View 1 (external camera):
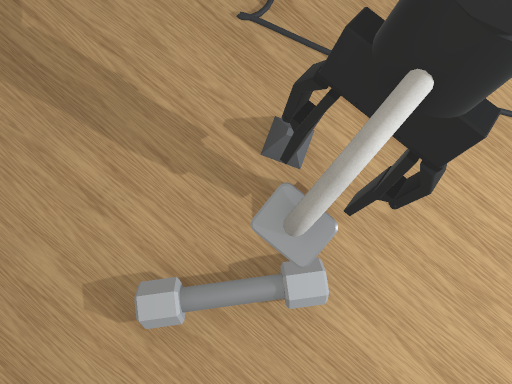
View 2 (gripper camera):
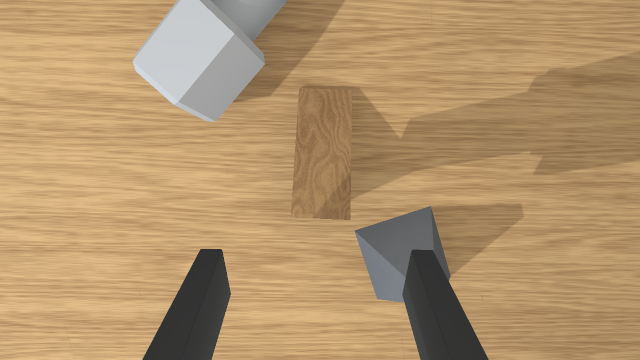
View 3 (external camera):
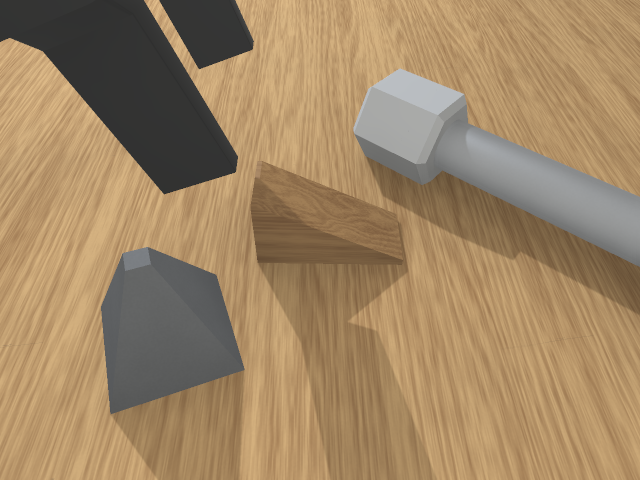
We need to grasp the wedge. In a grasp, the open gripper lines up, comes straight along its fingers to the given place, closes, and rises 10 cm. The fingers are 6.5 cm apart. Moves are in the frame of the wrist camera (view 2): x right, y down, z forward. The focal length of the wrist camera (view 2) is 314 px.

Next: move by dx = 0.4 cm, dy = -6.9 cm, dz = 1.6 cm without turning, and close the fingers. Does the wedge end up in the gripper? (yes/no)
no

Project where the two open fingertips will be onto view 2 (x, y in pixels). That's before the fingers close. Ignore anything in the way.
(249, 94) and (406, 95)

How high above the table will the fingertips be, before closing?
3.7 cm
